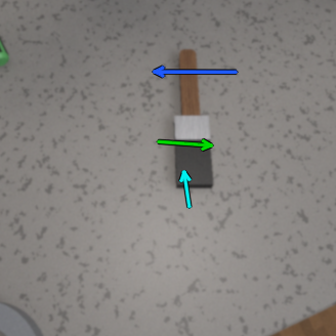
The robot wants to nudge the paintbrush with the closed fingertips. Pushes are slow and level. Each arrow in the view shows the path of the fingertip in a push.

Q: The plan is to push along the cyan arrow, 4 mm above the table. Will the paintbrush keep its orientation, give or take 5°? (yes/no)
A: yes
